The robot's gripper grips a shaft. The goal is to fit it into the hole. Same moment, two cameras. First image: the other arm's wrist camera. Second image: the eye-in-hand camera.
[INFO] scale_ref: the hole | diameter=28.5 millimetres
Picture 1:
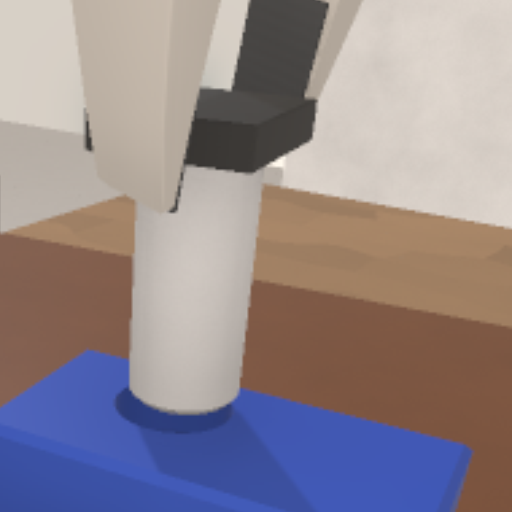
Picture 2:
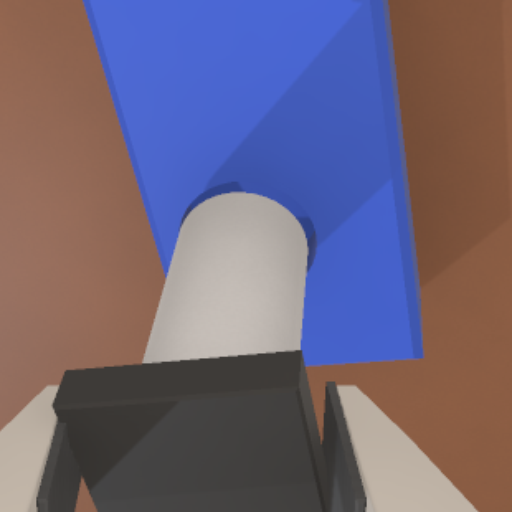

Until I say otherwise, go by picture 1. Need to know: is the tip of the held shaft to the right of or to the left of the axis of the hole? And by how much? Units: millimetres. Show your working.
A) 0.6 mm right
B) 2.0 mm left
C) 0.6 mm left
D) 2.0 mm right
Tip at (183, 393), hole at (173, 405)
Gap along the axis ≈ 3.8 mm
Pushed straight in, it lands at (181, 407)
Its miss has a component of 8.3 px right
Scale that way ≈ 4.2 px/mm
Offset = 8.3 / 4.2 = 2.0 mm
=> D

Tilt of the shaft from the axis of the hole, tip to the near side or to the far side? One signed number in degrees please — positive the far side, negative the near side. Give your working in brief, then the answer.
If it were straight, the shaft would be seen about 65° from end-on
It's seen about 63° from end-on
Its rear end leans 65 - 63 = 2° to the near side, so its tip points to the far side
=> 2

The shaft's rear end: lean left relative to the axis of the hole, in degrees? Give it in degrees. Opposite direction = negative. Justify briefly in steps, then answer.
Tip at (183, 393)
50 mm back along its center line: (199, 176)
If it were straight, that would be at (203, 175)
The difference has a component of 3.2 px left
At about 4.85 px/mm, that's 3.2 / 4.85 = 0.7 mm
Its rear end leans asin(0.7 / 50) = 1° that way, so its tip points right
=> 1

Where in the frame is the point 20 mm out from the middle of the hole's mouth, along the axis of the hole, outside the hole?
(180, 326)

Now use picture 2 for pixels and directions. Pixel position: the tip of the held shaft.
(243, 243)

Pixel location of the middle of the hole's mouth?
(247, 242)

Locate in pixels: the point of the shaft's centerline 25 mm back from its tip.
(229, 320)

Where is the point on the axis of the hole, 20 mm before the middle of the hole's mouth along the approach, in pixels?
(234, 300)

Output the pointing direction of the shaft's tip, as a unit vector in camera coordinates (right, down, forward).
[0.14, -0.59, 0.79]

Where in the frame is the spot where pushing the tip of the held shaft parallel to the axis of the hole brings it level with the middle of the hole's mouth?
(245, 233)
